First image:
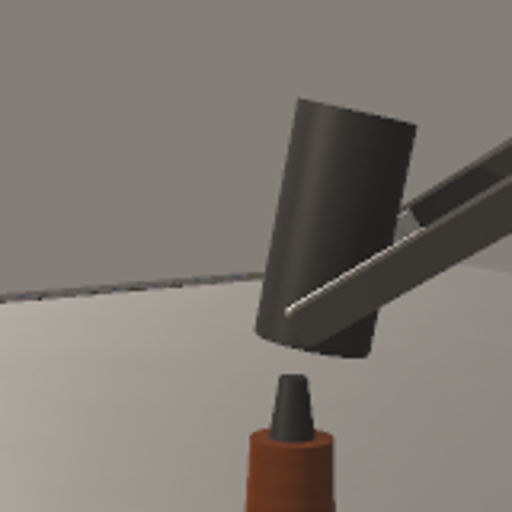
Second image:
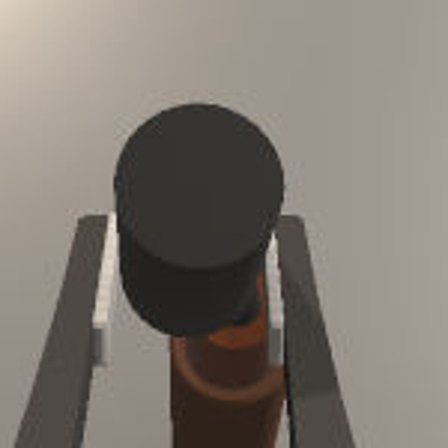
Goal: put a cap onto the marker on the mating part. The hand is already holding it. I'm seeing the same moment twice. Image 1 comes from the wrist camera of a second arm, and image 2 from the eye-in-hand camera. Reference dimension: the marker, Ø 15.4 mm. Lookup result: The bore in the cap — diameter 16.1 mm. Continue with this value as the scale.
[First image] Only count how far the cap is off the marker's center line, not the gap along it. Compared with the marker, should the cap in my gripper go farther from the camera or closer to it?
It should go farther from the camera.

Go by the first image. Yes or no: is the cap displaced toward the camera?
Yes

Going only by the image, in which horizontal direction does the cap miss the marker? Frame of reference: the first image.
Rightward

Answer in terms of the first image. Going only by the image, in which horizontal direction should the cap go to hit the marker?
Leftward

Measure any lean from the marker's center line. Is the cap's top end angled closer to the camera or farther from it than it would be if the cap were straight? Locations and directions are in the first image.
It's angled farther from the camera.

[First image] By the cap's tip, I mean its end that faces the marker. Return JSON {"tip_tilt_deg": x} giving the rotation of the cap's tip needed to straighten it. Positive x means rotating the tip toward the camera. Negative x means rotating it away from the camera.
{"tip_tilt_deg": -2}

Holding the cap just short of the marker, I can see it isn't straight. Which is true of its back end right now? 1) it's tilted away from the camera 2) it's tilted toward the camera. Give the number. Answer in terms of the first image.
1

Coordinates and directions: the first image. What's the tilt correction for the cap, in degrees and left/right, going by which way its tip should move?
10° right
